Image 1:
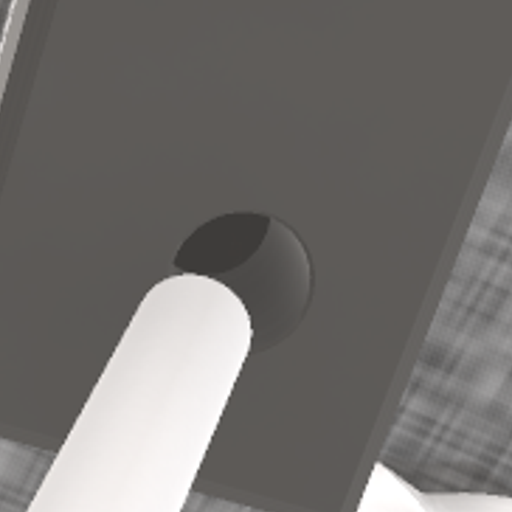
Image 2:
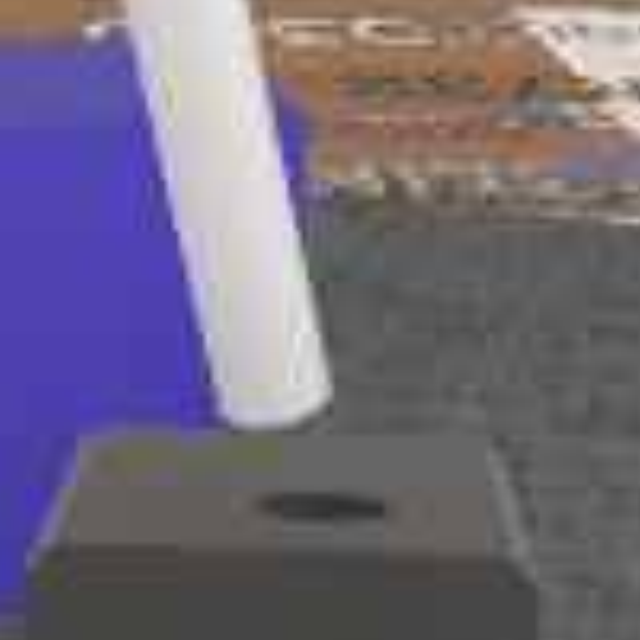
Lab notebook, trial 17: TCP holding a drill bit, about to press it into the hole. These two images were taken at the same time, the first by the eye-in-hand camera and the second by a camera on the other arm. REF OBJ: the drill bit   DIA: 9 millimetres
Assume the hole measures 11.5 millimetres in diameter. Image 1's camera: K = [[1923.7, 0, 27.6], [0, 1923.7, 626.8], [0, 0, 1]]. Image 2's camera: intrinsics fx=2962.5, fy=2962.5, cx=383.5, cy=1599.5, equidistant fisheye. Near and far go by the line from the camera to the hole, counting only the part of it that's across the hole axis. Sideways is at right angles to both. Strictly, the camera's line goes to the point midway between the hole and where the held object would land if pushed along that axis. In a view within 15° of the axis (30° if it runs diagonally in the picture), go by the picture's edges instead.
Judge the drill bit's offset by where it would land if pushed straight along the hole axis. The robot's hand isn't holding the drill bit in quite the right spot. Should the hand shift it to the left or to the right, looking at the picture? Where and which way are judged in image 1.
It should shift it to the right.

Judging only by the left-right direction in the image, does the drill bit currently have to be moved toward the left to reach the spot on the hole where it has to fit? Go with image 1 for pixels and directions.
No

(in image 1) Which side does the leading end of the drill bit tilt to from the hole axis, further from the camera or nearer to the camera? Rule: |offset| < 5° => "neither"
neither

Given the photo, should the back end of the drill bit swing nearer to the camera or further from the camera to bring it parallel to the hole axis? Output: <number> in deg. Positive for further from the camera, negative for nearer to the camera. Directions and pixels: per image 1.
-2

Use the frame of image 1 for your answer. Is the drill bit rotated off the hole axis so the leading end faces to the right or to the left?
right

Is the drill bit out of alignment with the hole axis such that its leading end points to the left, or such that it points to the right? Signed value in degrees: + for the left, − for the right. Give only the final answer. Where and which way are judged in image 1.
-19
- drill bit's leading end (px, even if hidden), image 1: (195, 324)
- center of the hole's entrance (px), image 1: (240, 283)
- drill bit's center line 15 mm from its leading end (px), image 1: (152, 413)
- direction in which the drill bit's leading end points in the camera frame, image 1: [0.27, -0.55, 0.79]
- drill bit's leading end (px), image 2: (278, 410)
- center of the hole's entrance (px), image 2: (322, 506)
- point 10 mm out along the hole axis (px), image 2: (327, 388)
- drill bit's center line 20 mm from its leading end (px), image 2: (227, 185)
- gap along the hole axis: 8.4 mm
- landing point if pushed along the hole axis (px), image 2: (274, 510)
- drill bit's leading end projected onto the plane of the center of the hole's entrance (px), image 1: (186, 295)

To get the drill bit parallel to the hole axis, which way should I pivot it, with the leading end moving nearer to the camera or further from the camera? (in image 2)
nearer

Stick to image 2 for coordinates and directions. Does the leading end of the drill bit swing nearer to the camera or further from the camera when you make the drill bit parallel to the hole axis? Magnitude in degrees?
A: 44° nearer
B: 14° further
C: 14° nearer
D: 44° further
C
